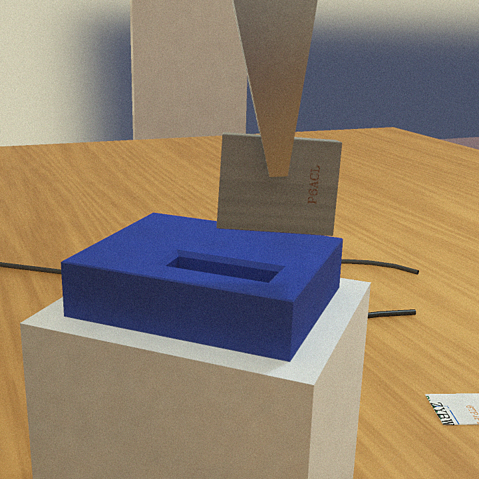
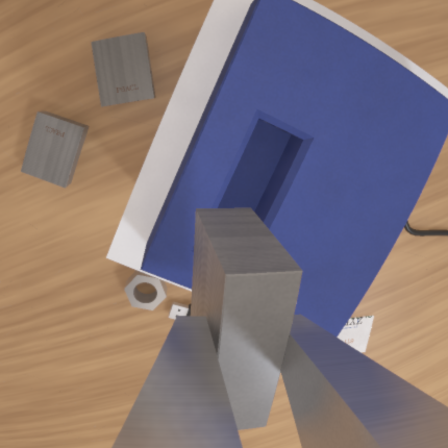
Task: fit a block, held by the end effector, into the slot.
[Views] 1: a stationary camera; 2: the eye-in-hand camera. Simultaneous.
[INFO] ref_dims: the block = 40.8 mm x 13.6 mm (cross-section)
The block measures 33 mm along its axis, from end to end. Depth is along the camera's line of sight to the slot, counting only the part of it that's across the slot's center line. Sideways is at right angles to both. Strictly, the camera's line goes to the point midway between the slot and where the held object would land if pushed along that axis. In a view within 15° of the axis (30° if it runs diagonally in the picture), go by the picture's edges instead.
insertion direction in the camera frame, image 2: [0.03, -0.30, 0.95]
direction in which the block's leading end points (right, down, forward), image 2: [-0.09, -0.35, 0.93]

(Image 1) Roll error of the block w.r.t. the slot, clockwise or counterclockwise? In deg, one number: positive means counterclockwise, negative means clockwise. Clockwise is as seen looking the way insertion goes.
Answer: 22
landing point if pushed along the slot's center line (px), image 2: [212, 254]
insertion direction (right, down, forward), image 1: [-0.02, 0.95, 0.31]
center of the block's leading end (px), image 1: [273, 228]
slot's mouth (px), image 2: [252, 195]

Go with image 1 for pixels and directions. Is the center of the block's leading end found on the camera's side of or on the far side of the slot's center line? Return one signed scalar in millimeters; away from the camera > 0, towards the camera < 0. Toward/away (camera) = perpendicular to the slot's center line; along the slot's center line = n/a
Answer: -10.0

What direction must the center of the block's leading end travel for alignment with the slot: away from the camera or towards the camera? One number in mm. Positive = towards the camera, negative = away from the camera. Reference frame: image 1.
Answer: -10.0
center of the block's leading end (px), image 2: [217, 281]
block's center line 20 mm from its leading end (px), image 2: [235, 327]
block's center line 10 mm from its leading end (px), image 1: [275, 201]
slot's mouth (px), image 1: [220, 265]
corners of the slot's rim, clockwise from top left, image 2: [260, 118], [305, 140], [243, 265], [199, 247]

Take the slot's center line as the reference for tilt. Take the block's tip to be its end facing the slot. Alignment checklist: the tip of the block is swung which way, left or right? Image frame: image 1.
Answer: left

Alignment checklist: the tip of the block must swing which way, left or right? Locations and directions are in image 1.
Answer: right

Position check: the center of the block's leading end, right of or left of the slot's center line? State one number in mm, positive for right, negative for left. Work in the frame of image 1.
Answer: 19.2

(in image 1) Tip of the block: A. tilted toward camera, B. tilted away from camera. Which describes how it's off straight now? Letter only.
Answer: A

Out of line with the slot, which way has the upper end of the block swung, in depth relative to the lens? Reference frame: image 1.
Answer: Away from the lens
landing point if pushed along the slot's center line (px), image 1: [271, 276]
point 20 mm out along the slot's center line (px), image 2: [266, 216]
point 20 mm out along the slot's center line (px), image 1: [221, 214]
